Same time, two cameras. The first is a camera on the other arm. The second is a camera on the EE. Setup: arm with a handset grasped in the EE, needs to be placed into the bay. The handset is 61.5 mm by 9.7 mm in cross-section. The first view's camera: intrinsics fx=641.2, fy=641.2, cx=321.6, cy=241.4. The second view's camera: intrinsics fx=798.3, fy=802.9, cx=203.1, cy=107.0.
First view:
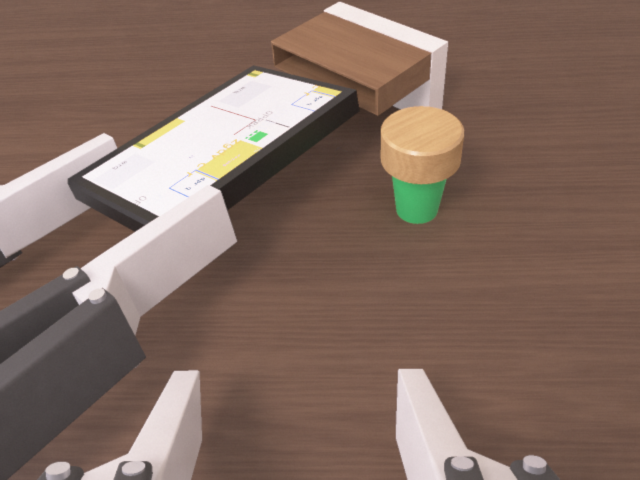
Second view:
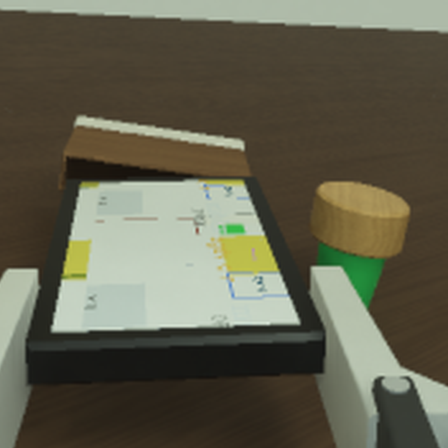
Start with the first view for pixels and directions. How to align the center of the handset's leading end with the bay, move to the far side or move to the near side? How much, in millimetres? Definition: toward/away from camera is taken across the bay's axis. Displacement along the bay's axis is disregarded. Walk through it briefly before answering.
The first view: tip at (305, 85), bay at (321, 77)
The second view: tip at (162, 190), bay at (155, 185)
Let g be the gap along the axis, d the offset away from the first view's camera, and s the offset downward in the first view
s ≈ -0.6 mm
In the first view it looks 7.9 mm out along the axis: 0.8 g + 0.6 d = 7.9
In the second view it looks 2.3 mm across the axis (right is positive): -0.81 d + 0.59 s = 2.3
Solving: g = 12.3 mm, d = -3.3 mm
Answer: Far side, 3.3 mm
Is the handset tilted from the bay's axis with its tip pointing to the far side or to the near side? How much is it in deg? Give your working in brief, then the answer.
If it were straight, the handset would be seen about 55° from end-on
It's seen about 53° from end-on
Its rear end leans 55 - 53 = 2° to the near side, so its tip points to the far side
Answer: Far side, 2°
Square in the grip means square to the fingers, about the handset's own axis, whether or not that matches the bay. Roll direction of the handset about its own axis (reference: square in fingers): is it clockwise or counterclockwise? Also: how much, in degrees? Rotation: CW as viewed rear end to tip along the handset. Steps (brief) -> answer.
Across its tip, its midline runs from (304, 78) to (307, 93)
Square in the fingers, that would run from (304, 78) to (307, 93)
So it's rolled about 0°
Answer: 0°
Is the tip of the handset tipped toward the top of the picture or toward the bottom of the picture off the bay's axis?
Up
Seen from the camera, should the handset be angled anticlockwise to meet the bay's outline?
No
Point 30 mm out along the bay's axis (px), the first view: (273, 106)
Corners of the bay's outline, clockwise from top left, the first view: (272, 44), (375, 90), (375, 112), (275, 65)
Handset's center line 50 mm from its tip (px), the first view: (222, 141)
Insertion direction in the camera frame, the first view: [0.69, -0.55, 0.48]
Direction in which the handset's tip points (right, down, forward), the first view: [0.65, -0.57, 0.50]
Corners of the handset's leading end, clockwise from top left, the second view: (71, 182), (251, 178), (250, 199), (71, 203)
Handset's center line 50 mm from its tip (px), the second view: (168, 253)
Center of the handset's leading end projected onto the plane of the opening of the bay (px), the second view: (162, 178)
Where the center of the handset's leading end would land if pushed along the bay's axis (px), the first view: (324, 73)
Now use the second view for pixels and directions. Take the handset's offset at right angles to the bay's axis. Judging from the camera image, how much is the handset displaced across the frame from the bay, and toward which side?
2.3 mm toward the right
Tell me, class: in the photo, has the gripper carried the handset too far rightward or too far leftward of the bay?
It has carried it too far rightward.
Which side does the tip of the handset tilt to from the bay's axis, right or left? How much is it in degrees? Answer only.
Left, 3°
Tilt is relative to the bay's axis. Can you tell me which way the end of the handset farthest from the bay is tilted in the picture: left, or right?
Right
